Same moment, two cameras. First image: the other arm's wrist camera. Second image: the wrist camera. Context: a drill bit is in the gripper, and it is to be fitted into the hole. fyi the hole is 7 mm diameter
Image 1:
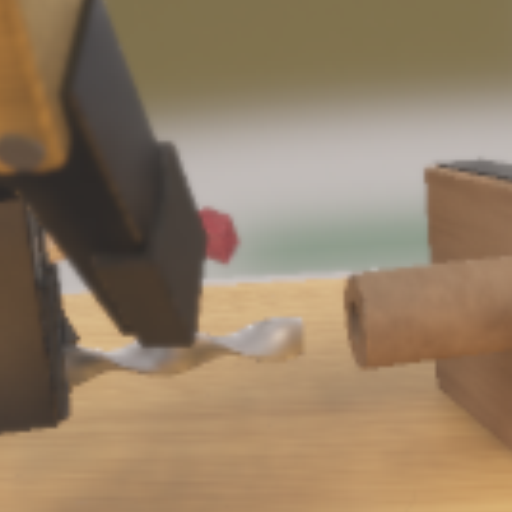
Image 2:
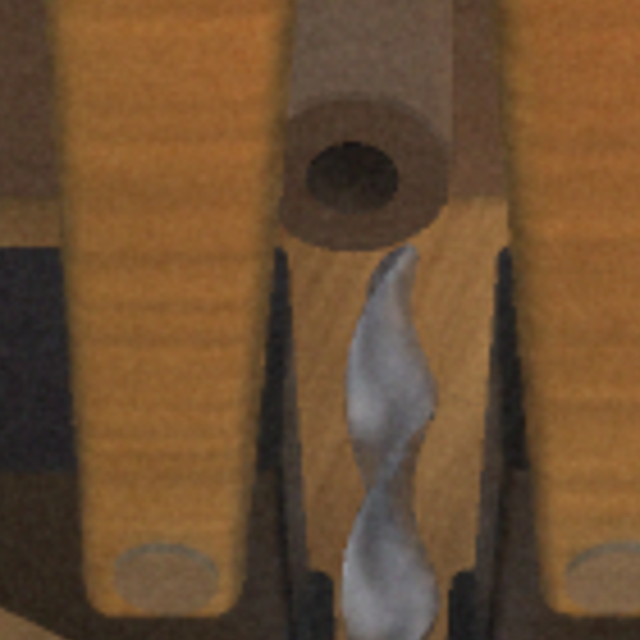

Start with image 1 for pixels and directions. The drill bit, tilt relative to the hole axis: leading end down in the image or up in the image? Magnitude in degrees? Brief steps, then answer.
Leading end at (302, 336)
30 mm back along its center line: (105, 361)
If it were straight, that would be at (105, 361)
The difference has a component of 0.0 px up in the image
At about 6.74 px/mm, that's 0.0 / 6.74 = 0.0 mm
Its back end leans asin(0.0 / 30) = 0° that way
=> 0 degrees

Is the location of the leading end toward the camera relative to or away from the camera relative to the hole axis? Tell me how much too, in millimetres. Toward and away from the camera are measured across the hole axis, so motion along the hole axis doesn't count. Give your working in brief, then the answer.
Image 1: leading end at (302, 336), hole at (355, 322)
Image 2: leading end at (392, 277), hole at (352, 179)
Let g be the gap along the axis, d the offset away from image 1's camera, and s the offset downward in image 1
s ≈ 1.1 mm
In image 1 it looks 8.3 mm out along the axis: 0.98 g + 0.21 d = 8.3
In image 2 it looks 3.0 mm across the axis (right is positive): -0.97 d + 0.26 s = 3.0
Solving: g = 9.1 mm, d = -2.8 mm
=> Toward, 2.8 mm
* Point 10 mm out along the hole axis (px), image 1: (292, 329)
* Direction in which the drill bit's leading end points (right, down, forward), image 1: [0.96, -0.13, 0.25]
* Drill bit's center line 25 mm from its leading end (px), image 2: (391, 561)
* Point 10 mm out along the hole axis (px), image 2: (350, 282)
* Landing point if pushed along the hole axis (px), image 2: (392, 184)
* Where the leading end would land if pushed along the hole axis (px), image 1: (359, 328)

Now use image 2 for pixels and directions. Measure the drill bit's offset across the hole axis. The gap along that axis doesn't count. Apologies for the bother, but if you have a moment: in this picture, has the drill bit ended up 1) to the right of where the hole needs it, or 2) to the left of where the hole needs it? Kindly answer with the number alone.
1
